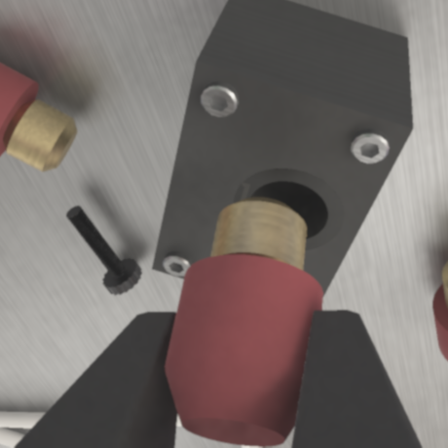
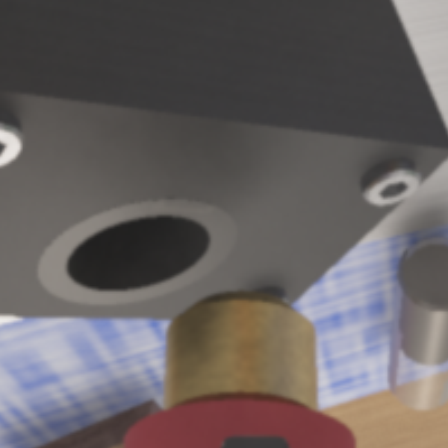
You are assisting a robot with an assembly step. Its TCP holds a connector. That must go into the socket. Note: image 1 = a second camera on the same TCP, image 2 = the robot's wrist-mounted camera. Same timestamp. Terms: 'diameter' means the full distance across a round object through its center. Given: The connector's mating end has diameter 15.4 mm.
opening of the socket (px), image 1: x=287, y=212
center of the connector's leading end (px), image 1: x=263, y=214
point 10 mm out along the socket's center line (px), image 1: x=280, y=249
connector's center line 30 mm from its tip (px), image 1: x=238, y=390
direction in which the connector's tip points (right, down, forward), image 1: [0.14, -0.79, 0.60]
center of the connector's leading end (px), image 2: x=241, y=315
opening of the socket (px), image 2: x=139, y=254
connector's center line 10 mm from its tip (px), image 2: x=240, y=406
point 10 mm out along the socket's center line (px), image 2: x=159, y=338
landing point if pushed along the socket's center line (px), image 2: x=218, y=233
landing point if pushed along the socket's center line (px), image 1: x=272, y=178

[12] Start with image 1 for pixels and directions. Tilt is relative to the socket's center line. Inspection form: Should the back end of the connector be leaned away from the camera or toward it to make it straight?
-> The back end should be leaned 14° toward the camera.

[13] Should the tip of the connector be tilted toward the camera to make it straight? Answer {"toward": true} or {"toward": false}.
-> {"toward": false}

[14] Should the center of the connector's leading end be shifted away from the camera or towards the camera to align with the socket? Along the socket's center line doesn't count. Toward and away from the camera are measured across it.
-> away

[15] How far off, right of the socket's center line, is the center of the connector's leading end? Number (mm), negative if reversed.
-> -4

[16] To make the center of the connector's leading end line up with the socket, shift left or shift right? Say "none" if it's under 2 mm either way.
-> right
